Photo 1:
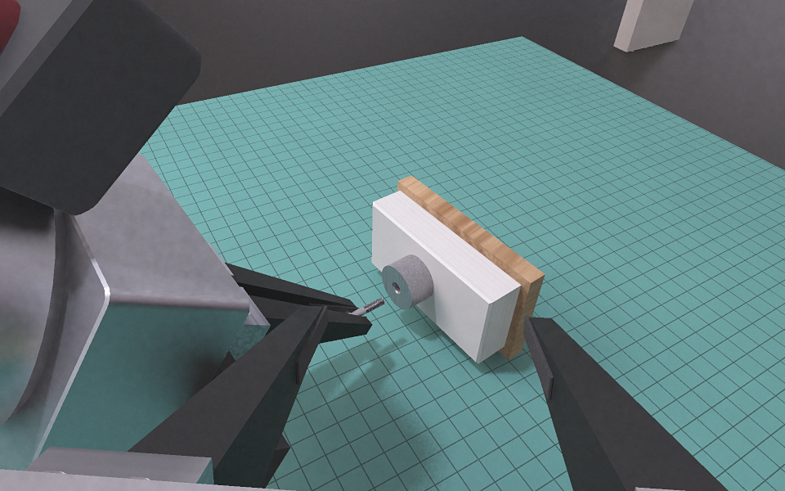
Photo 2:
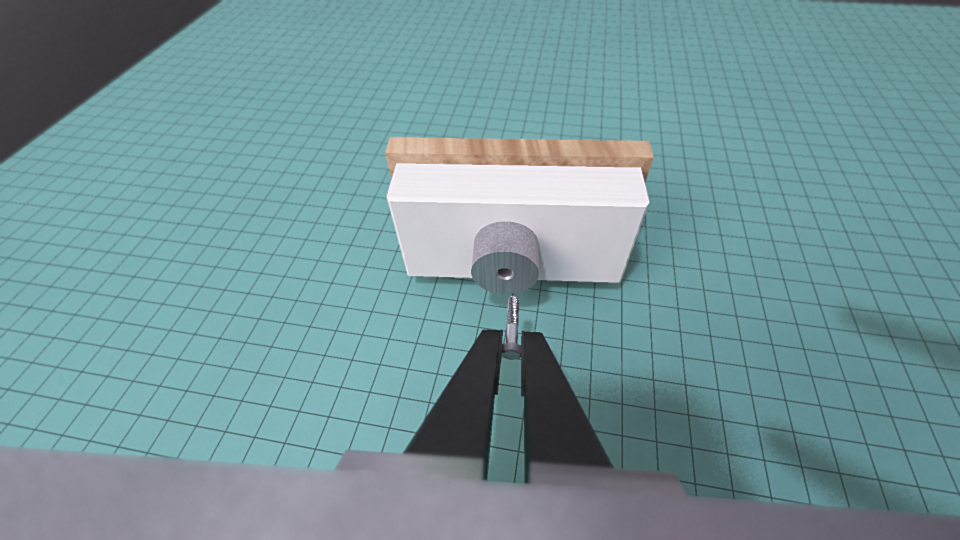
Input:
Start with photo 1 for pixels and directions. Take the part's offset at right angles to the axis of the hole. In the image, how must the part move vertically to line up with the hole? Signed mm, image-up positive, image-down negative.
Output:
+2 mm
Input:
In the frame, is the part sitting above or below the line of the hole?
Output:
Below
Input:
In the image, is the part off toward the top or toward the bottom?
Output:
Bottom
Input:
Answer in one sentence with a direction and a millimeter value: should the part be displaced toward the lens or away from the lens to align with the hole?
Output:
It should be displaced 2 mm away from the lens.
